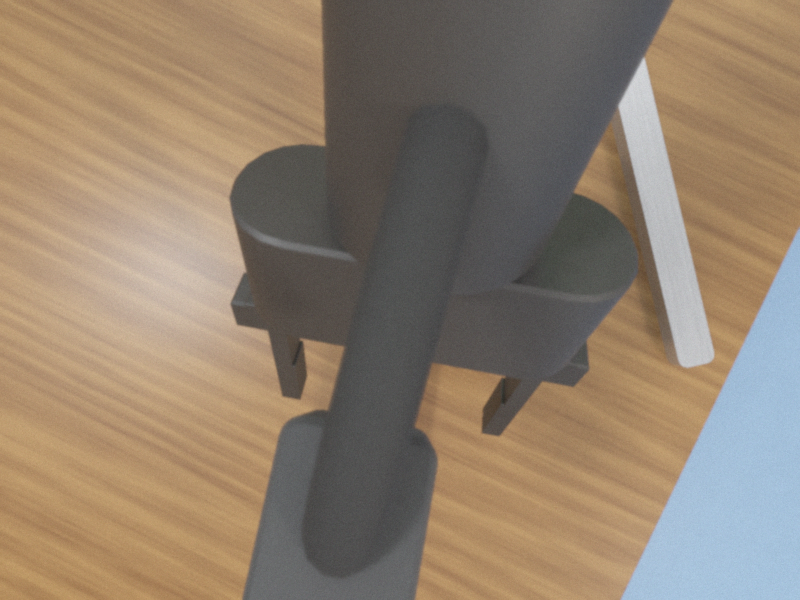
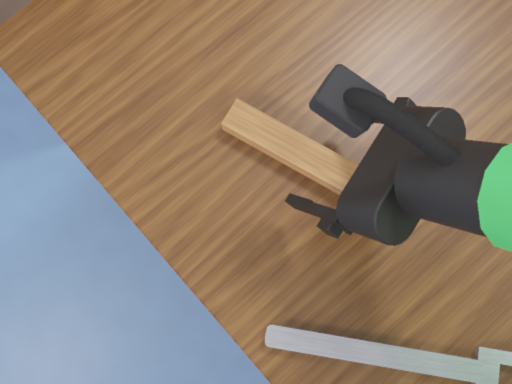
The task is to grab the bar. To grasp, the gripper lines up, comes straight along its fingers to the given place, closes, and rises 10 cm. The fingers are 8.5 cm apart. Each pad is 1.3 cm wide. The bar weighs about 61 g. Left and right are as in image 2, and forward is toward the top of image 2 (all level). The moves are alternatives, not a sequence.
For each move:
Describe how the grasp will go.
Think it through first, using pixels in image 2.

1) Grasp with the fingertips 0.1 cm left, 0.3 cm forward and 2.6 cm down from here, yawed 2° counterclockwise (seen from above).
Open fingertips: (292, 198) and (337, 122)
Their height above the table: 1.6 cm
Way in: clear.
The fingers overlap it by 1.0 cm from their tips.
Width at the pads: 2.8 cm
Once gripped, the pads press on it head-on.
Weight: about 61 g
Center of mass: (308, 158)
The pads can hold that.
Answer: It's held firmly, and lifts cleanly.

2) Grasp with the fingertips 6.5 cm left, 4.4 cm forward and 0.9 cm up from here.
Open fingertips: (219, 145) and (271, 67)
Their height above the table: 5.0 cm
Way in: clear.
Between the pads: nothing. They close 3.2 cm short of it.
Answer: The fingers miss it, and close on air.

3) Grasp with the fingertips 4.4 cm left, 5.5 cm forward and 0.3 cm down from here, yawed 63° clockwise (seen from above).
Open fingertips: (223, 94) and (316, 103)
Their height above the table: 3.9 cm
Way in: clear.
Between the pads: nothing. They close 2.6 cm to the side of it.
Answer: The fingers miss it, and close on air.

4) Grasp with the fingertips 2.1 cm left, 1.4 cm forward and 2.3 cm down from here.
Open fingertips: (269, 186) and (318, 111)
Their height above the table: 1.9 cm
Way in: clear.
The fingers overlap it by 0.6 cm from their tips.
Width at the pads: 2.8 cm
Once gripped, the pads press on it head-on.
Weight: about 61 g
Center of mass: (308, 158)
The pads can hold that.
Answer: It's held firmly, and lifts cleanly.

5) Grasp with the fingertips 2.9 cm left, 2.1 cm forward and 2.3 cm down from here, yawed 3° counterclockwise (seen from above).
Open fingertips: (262, 179) and (307, 102)
Their height above the table: 1.9 cm
Way in: clear.
The fingers overlap it by 0.6 cm from their tips.
Width at the pads: 2.8 cm
Once gripped, the pads press on it head-on.
Weight: about 61 g
Center of mass: (308, 158)
The pads can hold that.
Answer: It's held firmly, and lifts cleanly.
